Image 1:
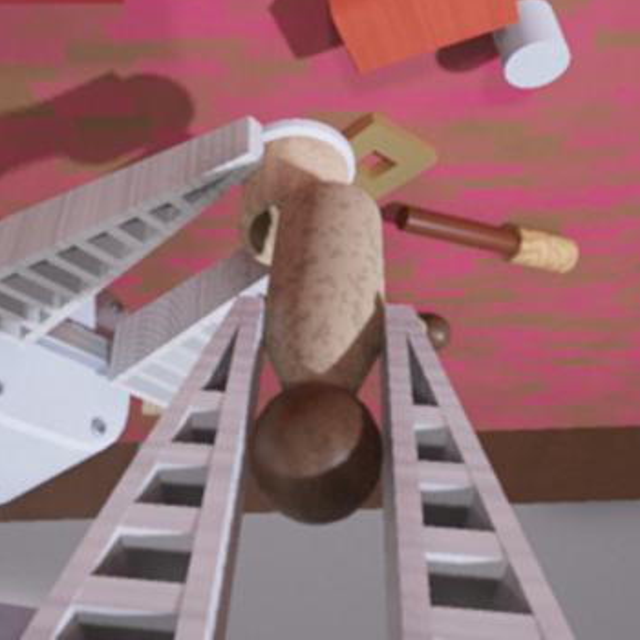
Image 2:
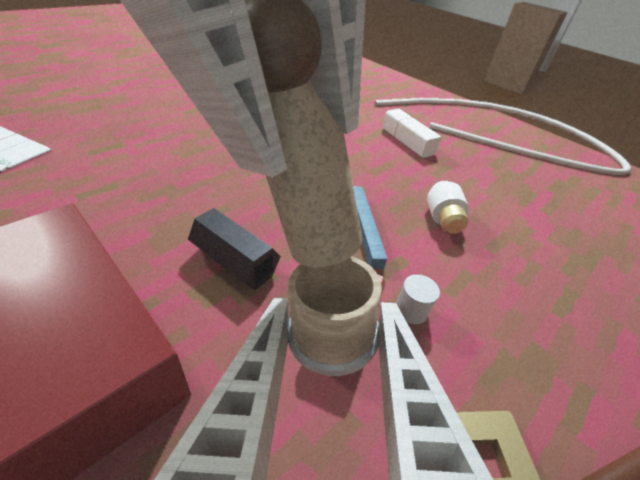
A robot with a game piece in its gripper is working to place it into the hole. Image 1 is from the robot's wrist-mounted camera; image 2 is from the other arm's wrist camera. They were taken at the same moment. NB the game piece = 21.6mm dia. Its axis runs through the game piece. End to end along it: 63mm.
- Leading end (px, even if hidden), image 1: (329, 221)
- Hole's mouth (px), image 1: (296, 235)
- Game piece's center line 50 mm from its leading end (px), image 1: (317, 428)
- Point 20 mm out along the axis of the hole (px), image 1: (297, 310)
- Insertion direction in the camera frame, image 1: [-0.01, -0.73, 0.68]
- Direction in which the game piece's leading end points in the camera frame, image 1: [0.09, -0.59, 0.80]
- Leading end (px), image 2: (326, 244)
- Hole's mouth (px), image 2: (334, 283)
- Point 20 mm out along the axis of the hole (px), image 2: (335, 226)
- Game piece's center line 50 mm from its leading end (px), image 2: (281, 62)
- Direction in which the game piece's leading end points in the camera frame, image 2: [0.21, 0.80, 0.56]
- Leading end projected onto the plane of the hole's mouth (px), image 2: (326, 255)
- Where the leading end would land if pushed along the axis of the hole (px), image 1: (328, 205)
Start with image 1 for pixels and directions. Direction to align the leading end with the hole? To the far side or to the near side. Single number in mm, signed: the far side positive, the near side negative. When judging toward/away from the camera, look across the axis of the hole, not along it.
9.4
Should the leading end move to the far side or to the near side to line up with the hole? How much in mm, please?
Far side, 9.4 mm
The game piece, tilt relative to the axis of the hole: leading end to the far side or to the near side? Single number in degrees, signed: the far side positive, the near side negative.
11
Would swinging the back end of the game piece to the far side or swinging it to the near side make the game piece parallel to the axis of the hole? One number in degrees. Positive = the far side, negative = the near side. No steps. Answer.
11
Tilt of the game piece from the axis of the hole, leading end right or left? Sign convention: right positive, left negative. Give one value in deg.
5
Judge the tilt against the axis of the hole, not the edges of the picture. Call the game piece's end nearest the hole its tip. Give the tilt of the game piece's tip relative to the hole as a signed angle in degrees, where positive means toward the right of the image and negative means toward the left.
+5°
